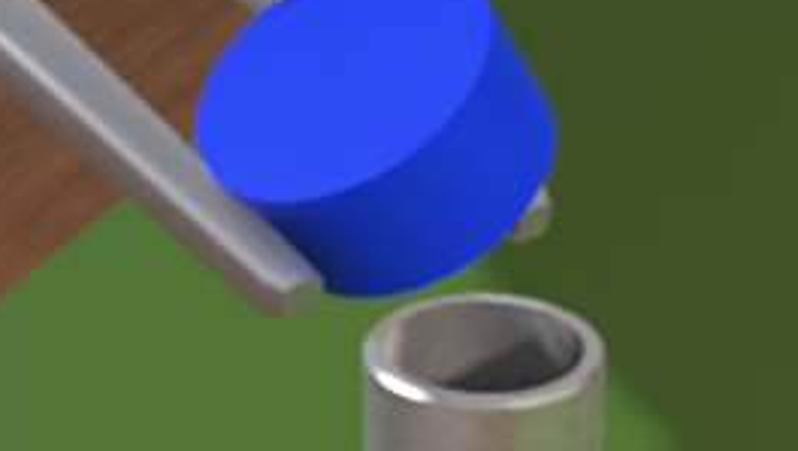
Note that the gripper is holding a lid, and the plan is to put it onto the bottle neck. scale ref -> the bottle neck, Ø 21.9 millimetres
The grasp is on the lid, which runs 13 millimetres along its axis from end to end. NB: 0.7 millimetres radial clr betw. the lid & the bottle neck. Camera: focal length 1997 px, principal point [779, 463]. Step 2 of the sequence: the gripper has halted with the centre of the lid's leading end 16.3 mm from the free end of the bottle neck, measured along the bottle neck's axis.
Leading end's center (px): [414, 176]
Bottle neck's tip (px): [485, 345]
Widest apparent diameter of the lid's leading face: 307 px
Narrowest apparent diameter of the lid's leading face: 202 px
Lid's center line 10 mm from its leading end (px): [359, 98]
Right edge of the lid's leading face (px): [555, 133]
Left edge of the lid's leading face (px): [276, 218]
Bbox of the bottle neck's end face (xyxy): [368, 294, 601, 402]
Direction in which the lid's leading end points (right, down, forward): [0.31, 0.53, 0.79]
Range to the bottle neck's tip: 18.4 cm
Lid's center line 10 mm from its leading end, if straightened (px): [413, 65]
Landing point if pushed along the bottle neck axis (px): [414, 344]
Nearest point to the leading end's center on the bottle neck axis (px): [488, 179]
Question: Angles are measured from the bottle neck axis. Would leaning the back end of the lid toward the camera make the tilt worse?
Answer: Yes
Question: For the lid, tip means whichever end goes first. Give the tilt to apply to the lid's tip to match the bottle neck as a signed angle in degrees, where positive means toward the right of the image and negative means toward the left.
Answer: -26°
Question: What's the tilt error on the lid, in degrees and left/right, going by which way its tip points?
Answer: 26° right
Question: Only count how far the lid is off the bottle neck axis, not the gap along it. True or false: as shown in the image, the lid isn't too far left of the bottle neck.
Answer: False
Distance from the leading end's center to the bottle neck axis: 6 mm
